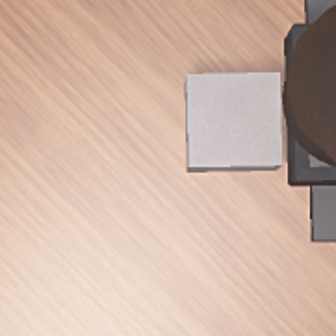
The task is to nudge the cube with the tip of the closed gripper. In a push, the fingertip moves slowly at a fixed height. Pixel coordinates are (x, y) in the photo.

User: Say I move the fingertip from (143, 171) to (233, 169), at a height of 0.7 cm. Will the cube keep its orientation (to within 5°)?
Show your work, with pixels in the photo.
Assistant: In the photo, it goes mostly right.
The center of mass is at (232, 123).
The push's line passes below the center of mass.
Pushing right, below the center of mass, turns it counterclockwise.
Answer: No
